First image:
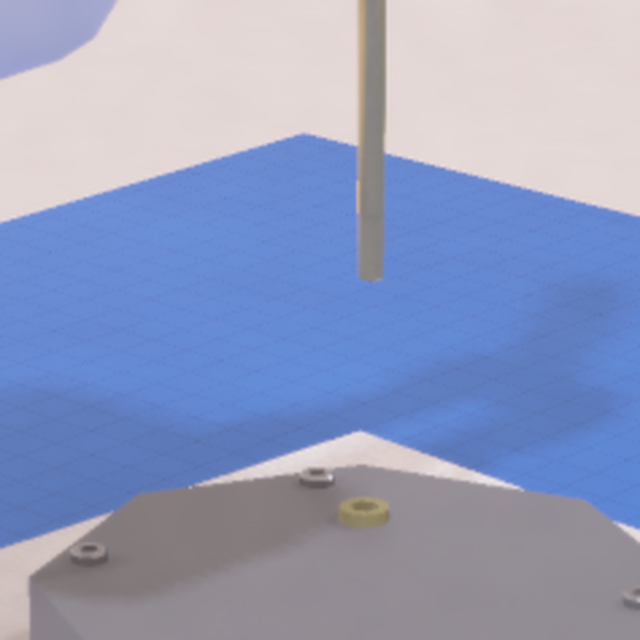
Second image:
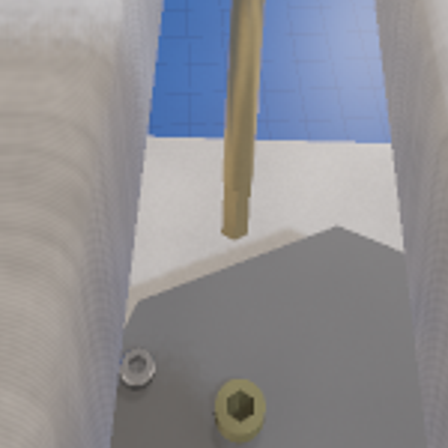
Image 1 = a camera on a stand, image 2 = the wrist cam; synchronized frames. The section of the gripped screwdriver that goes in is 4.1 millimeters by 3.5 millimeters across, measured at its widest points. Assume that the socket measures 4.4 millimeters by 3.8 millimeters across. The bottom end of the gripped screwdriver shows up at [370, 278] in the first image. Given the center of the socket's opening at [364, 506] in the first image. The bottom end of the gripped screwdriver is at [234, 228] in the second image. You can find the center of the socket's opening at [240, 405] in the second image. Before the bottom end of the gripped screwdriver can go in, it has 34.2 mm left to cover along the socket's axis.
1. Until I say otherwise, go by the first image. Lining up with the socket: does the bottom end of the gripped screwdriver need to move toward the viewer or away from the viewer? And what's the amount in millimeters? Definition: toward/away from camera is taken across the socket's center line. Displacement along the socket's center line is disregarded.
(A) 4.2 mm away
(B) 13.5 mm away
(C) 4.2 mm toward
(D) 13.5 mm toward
C
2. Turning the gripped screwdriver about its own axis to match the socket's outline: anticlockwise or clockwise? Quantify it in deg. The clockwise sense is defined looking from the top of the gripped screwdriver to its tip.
Anticlockwise, 1.1°
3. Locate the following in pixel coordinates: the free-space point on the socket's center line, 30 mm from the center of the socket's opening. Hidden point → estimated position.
[367, 314]
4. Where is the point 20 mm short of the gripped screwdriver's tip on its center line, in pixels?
[371, 145]
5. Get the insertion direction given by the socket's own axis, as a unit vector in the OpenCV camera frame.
[-0.02, 0.90, 0.43]
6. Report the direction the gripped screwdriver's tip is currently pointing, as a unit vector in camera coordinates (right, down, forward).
[-0.01, 0.91, 0.42]
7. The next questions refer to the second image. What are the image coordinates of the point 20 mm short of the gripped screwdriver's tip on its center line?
[240, 122]
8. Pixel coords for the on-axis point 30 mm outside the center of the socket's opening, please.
[252, 272]
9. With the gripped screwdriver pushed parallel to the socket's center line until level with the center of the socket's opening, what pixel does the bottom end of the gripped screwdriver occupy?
[222, 381]
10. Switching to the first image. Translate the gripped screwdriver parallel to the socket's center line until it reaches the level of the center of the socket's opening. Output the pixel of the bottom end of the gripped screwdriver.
[367, 496]
